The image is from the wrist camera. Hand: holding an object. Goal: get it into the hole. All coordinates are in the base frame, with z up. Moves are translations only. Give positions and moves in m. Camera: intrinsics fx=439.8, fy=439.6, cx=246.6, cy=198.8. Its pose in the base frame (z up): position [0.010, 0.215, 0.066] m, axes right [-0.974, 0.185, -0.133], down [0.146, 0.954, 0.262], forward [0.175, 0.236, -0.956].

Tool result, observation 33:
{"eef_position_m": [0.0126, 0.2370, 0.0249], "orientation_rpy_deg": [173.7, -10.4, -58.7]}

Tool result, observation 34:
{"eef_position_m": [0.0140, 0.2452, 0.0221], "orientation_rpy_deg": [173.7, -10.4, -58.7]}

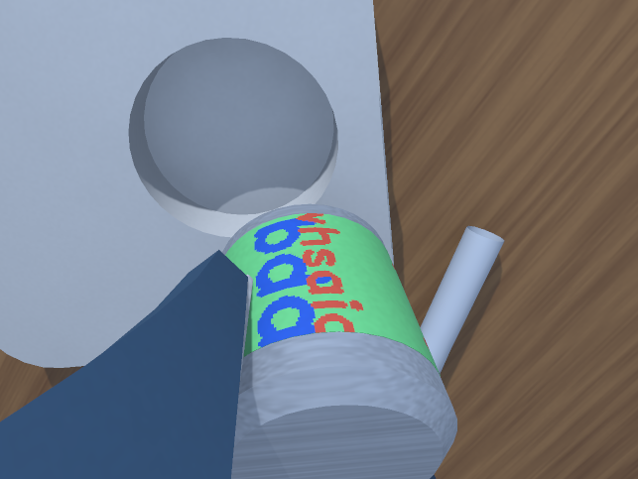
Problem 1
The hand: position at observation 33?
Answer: [0.0126, 0.2370, 0.0249]
